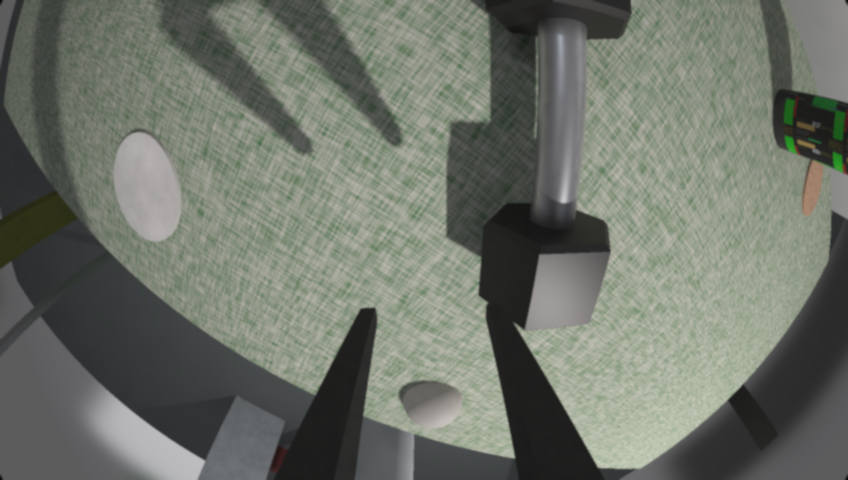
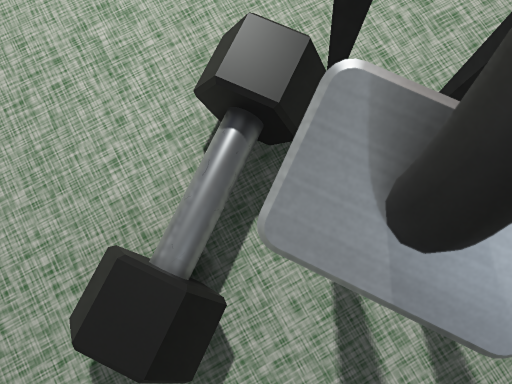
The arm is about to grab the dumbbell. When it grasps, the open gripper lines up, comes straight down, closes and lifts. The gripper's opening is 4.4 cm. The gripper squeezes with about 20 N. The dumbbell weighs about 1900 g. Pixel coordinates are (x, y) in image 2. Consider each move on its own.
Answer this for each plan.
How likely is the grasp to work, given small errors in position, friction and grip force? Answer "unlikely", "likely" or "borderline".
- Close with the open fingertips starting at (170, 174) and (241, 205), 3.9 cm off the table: unlikely
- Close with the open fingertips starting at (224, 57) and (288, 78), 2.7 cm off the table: unlikely
